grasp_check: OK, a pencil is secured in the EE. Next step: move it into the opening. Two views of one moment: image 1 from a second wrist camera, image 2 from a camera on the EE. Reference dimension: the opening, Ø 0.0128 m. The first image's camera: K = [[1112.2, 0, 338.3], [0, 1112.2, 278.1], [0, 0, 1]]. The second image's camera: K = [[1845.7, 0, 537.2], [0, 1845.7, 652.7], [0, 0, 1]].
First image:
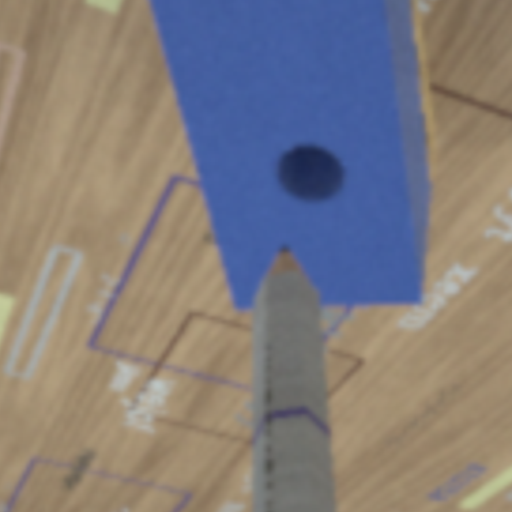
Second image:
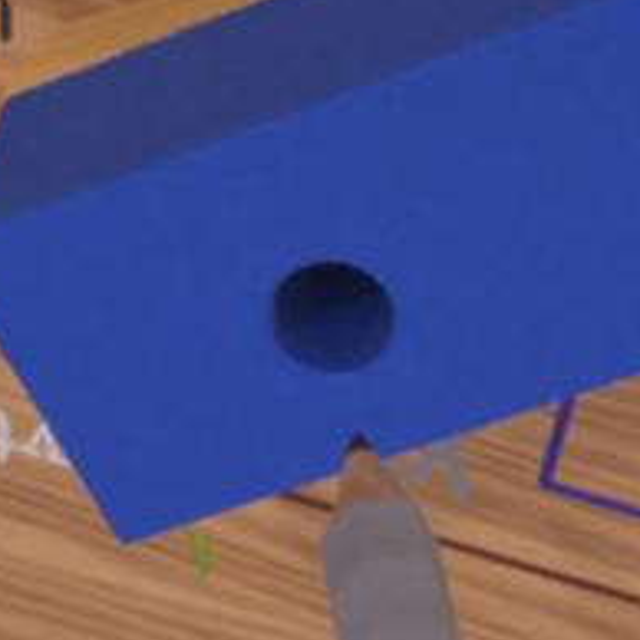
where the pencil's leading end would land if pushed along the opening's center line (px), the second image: (366, 305)
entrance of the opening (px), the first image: (310, 176)
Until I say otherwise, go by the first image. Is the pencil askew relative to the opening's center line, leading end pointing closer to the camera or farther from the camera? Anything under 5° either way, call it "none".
farther
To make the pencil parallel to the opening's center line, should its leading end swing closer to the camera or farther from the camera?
closer
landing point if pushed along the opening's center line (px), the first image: (304, 158)
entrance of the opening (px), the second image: (332, 321)
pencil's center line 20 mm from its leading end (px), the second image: (388, 588)
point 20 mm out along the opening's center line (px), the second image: (321, 425)
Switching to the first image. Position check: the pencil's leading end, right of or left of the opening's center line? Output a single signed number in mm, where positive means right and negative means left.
-2
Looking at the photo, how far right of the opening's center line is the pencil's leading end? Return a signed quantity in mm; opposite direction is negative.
-2
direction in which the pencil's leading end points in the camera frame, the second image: [-0.20, -0.71, 0.68]
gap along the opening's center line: 25 mm
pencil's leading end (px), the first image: (284, 248)
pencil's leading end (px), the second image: (356, 437)
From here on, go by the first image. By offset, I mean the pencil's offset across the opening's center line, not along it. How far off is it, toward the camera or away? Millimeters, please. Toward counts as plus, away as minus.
+4 mm
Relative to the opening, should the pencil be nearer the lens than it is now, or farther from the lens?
Farther
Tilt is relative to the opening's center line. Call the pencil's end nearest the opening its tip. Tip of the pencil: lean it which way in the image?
Right
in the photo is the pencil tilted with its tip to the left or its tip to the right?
left
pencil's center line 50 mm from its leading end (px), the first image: (291, 459)
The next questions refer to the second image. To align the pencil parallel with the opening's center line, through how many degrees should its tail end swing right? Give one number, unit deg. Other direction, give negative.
-10
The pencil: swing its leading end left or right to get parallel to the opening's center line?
right
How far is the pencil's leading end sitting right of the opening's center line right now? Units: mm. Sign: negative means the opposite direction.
+3
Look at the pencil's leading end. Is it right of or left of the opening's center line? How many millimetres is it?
right, 3 mm
